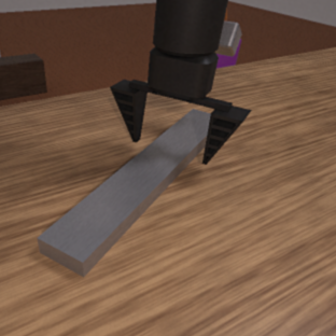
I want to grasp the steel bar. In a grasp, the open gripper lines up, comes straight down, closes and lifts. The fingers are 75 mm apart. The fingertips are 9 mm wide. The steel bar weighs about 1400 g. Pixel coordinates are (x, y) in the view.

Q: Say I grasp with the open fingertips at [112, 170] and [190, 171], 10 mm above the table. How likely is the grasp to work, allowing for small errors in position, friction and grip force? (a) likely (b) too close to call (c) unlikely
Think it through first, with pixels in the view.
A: Way in: clear.
The fingers overlap it by 6 mm from their tips.
They meet a corner or a slope.
That's too steep for friction to hold.
Answer: c
